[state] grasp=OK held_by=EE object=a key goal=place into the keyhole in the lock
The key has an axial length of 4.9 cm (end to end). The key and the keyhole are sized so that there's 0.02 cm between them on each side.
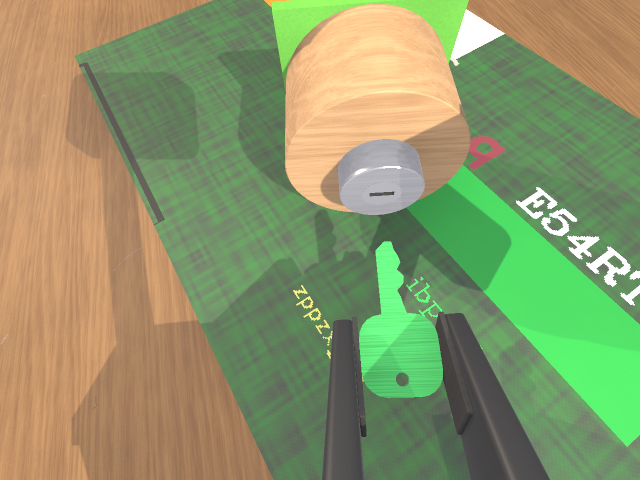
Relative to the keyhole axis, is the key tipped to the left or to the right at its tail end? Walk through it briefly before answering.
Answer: Tip at [387, 242]
30 mm back along its center line: [396, 330]
If it were straight, that would be at [399, 328]
The difference has a component of 2.9 px to the left
At about 3.23 px/mm, that's 2.9 / 3.23 = 0.9 mm
Its tail end leans asin(0.9 / 30) = 2° that way, so its tip points to the right
So: Left
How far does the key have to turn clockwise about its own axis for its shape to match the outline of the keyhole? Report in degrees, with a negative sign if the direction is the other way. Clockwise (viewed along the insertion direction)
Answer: 4
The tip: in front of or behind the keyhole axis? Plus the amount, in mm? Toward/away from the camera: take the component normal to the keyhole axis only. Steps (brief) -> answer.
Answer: Tip at [387, 242], keyhole at [381, 193]
Gap along the axis ≈ 18.4 mm
Pushed straight in, it lands at [380, 198]
Its miss has a component of 4.6 px away from the viewer
Scale that way ≈ 1.46 px/mm
Offset = 4.6 / 1.46 = 3.2 mm
So: Behind, 3.2 mm
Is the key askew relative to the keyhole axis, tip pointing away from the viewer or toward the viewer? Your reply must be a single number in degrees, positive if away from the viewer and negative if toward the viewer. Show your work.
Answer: If it were straight, the key would be seen about 65° from end-on
It's seen about 71° from end-on
Its tail end leans 71 - 65 = 6° away from the viewer, so its tip points toward the viewer
So: -6
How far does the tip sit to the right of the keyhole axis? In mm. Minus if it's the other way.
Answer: -0.5
